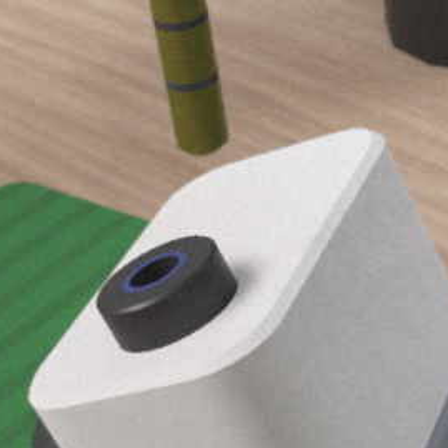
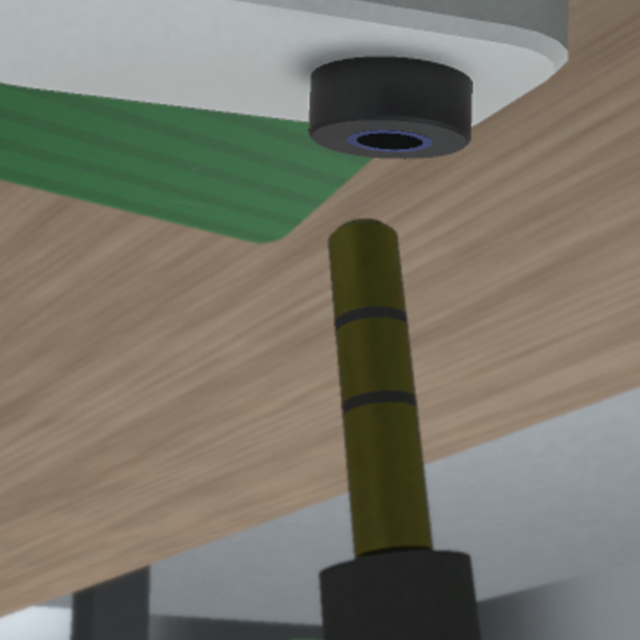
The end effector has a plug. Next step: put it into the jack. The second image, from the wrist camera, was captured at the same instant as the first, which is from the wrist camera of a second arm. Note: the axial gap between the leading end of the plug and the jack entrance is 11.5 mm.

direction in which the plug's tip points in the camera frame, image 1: [0.12, 0.77, 0.62]
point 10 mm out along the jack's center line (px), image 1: [115, 203]
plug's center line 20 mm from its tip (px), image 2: [383, 443]
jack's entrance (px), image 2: [389, 141]
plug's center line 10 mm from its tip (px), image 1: [190, 71]
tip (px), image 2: [361, 230]
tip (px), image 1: [204, 146]
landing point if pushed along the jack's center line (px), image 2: [367, 106]
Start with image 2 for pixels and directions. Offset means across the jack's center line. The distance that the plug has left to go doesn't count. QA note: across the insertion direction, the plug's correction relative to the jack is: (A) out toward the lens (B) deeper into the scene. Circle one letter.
B
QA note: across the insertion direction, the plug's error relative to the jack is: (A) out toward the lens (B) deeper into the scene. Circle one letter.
A
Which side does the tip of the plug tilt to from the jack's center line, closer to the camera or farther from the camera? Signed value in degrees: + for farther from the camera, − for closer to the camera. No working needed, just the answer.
19
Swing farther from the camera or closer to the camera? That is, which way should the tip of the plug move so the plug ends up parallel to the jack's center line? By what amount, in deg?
19° closer
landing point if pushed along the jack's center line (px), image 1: [246, 227]
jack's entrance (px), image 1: [154, 271]
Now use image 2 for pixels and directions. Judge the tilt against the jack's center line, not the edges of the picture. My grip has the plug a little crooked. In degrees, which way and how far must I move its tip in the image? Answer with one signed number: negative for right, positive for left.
-7°
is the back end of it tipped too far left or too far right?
right
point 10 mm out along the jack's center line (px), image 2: [386, 235]
